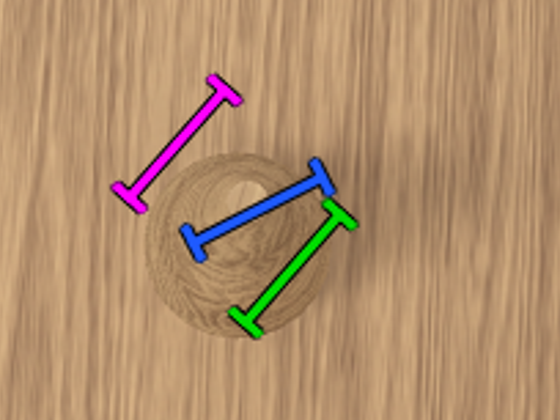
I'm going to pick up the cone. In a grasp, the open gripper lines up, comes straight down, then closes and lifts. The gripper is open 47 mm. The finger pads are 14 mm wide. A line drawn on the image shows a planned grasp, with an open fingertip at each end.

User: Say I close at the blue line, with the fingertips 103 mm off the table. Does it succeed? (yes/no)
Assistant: yes
